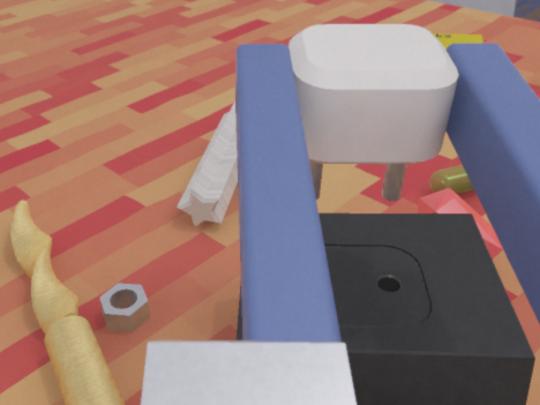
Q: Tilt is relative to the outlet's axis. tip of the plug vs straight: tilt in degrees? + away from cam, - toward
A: +7°
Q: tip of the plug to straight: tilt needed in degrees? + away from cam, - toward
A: -7°
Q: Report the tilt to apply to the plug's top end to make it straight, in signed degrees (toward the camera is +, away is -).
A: -7°
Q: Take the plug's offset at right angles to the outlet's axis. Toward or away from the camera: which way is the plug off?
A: Away from the camera
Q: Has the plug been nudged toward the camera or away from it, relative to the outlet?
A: Away from it
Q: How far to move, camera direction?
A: 7.2 mm toward the camera.
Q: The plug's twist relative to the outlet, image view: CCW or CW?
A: CCW
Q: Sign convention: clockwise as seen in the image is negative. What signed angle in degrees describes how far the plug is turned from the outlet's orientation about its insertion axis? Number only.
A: 4
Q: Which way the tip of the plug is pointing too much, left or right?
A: It points too much to the left.
